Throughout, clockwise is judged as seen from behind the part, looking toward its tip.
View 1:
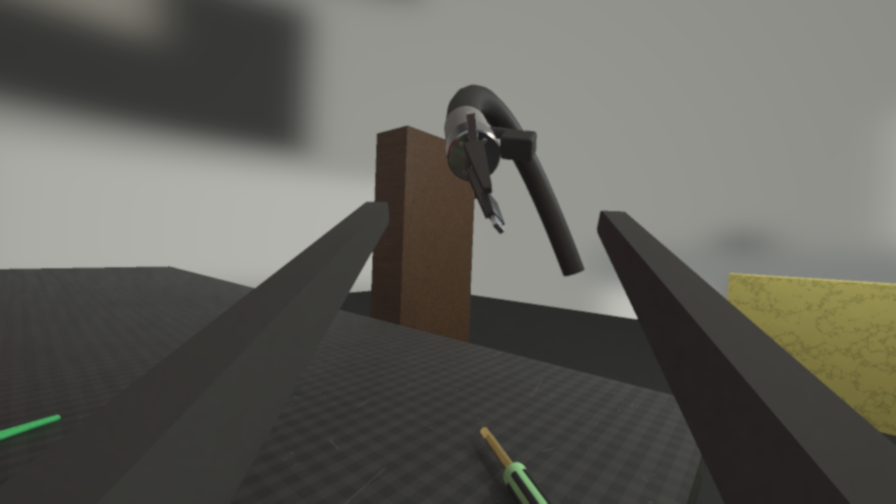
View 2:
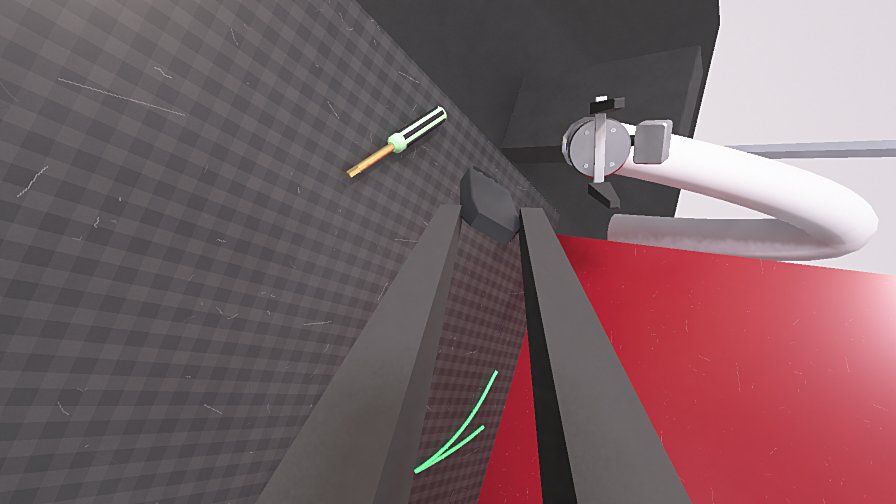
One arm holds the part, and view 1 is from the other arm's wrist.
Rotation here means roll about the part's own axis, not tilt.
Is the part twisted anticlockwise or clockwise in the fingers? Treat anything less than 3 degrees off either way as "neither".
Clockwise
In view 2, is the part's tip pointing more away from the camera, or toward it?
Away
